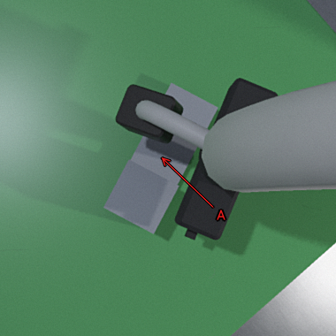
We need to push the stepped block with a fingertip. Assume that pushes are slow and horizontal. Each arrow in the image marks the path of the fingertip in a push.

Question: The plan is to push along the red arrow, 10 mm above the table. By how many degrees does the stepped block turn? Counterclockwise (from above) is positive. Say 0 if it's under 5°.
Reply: 21
